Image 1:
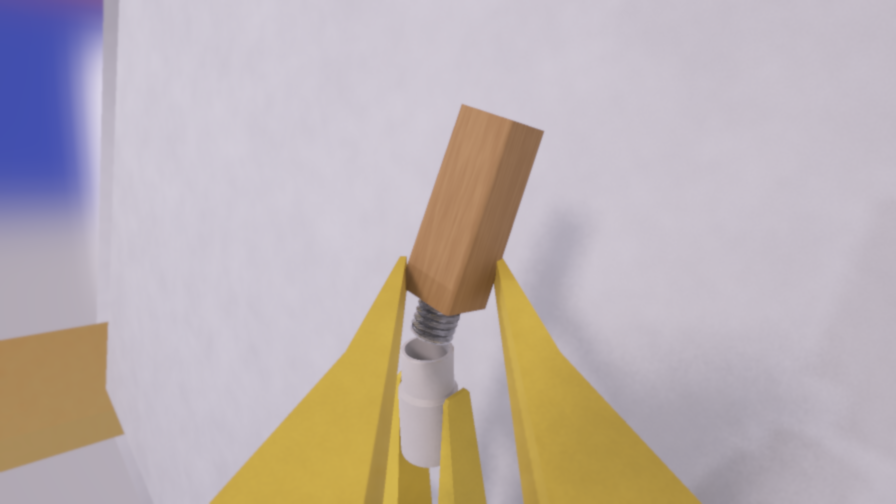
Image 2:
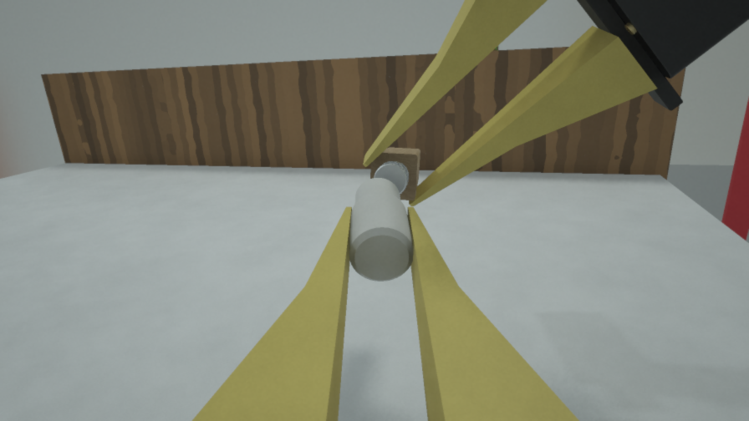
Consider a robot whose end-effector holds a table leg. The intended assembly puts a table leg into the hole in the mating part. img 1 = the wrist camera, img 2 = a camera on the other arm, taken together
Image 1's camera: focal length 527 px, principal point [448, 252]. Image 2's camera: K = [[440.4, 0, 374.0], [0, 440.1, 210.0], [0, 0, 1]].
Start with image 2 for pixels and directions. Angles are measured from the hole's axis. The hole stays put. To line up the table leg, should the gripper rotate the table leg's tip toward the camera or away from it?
Rotate the tip 17° away from the camera.
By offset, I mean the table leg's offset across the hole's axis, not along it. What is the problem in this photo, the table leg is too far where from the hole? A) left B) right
B
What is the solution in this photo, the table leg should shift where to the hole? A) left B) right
A
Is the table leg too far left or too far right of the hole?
right
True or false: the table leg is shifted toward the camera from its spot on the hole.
True
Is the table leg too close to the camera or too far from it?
Too close
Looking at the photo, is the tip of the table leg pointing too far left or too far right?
It's pointing too far left.
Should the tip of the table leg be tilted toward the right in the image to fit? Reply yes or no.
yes
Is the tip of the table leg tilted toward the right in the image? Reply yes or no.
no
